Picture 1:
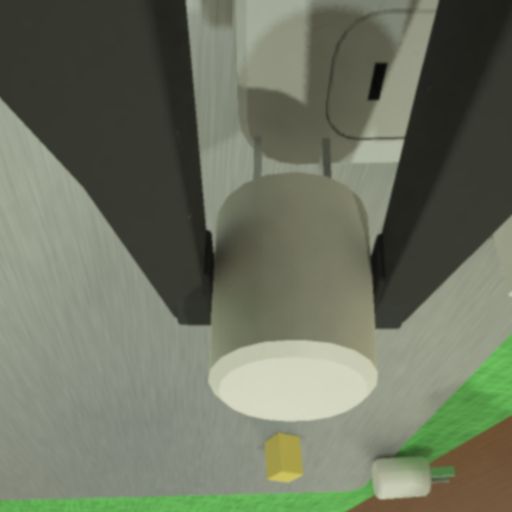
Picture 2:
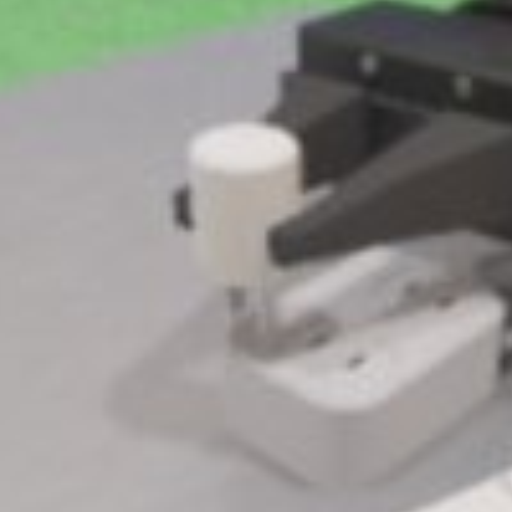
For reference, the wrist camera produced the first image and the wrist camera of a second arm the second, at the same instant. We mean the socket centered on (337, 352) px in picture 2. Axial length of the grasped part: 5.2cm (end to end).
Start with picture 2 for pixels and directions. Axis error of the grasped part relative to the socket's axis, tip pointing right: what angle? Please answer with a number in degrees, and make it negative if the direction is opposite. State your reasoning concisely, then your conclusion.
Tip at (253, 321)
50 mm back along its center line: (243, 148)
If it were straight, that would be at (255, 151)
The difference has a component of 12.3 px left
At about 4.04 px/mm, that's 12.3 / 4.04 = 3.0 mm
Its tail end leans asin(3.0 / 50) = 3° that way, so its tip points right
So: 3
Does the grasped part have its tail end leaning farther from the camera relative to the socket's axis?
yes
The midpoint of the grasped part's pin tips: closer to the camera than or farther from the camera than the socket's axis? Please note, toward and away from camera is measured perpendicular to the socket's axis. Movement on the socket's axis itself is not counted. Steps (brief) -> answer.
Picture 2: tip at (253, 321), socket at (337, 352)
Picture 1: tip at (291, 149), socket at (412, 81)
Let g be the gap along the axis, d the offset away from picture 2's camera, and s the offset to the right in picture 2
s ≈ -22.7 mm
In picture 2 it looks 6.9 mm out along the axis: 0.82 g + 0.57 d + 0.03 s = 6.9
In picture 1 it looks 2.7 mm out along the axis: 0.64 g - 0.74 d - 0.22 s = 2.7
Solving: g = 4.4 mm, d = 6.9 mm
So: farther
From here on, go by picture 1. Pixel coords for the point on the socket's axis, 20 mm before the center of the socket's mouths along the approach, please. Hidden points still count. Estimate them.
(430, 166)
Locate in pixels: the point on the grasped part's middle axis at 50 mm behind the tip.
(292, 384)
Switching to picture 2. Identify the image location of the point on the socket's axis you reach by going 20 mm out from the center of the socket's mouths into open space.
(341, 288)
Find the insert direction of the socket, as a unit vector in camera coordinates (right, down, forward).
[-0.03, 0.91, 0.42]
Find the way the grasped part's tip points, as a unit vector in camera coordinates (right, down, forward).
[0.03, 0.92, 0.38]
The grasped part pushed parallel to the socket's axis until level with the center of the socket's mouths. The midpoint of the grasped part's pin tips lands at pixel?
(252, 335)
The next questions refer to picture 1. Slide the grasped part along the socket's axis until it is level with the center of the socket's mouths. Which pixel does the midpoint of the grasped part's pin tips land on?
(289, 133)
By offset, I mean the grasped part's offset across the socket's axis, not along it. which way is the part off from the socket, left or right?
left
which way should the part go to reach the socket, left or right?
right
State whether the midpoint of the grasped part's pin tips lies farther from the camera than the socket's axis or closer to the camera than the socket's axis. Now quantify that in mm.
farther, 3.3 mm
